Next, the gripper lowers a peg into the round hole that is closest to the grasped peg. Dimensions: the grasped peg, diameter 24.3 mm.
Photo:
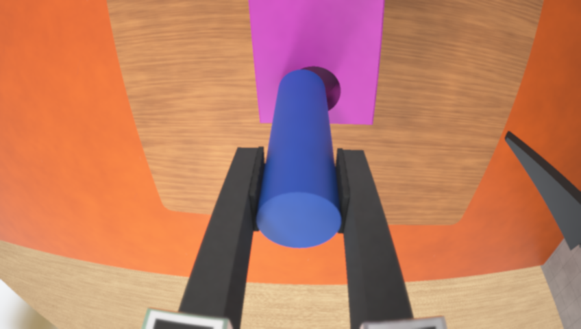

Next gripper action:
Move the peg 6.2 mm right. Then push it straight in.
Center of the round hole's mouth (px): (313, 91)
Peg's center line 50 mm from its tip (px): (300, 146)
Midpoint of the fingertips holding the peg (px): (300, 165)
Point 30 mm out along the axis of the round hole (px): (312, 121)
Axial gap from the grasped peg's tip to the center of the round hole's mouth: 1.7 mm
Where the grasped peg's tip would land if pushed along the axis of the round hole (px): (301, 89)
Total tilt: 2°
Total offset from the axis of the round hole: 6.2 mm
